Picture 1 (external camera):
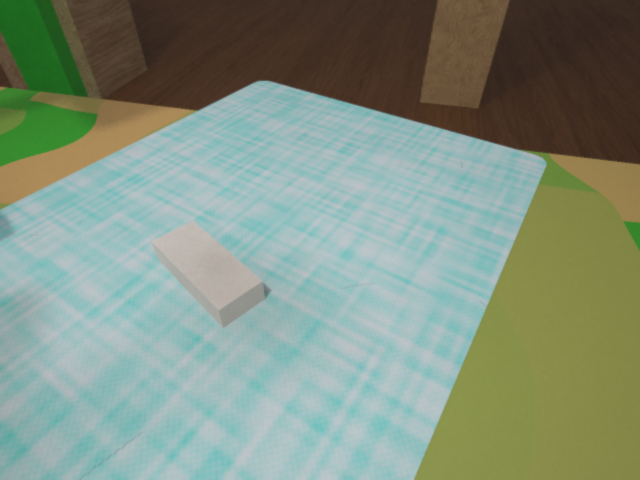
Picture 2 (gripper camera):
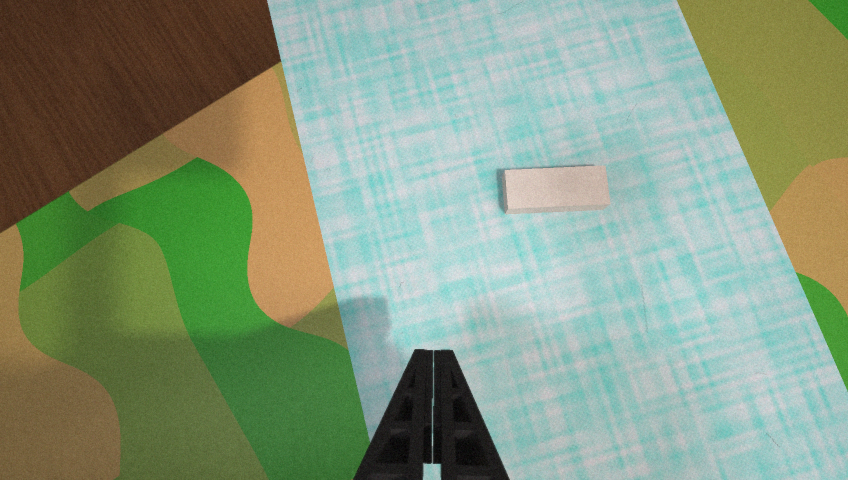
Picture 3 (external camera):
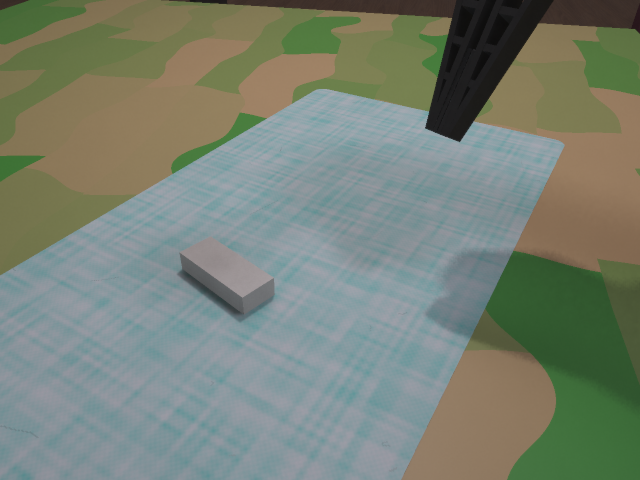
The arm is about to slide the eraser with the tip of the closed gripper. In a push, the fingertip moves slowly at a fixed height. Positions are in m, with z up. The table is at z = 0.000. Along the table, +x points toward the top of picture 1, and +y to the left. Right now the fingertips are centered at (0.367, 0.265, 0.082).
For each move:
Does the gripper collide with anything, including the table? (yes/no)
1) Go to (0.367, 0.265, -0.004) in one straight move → yes
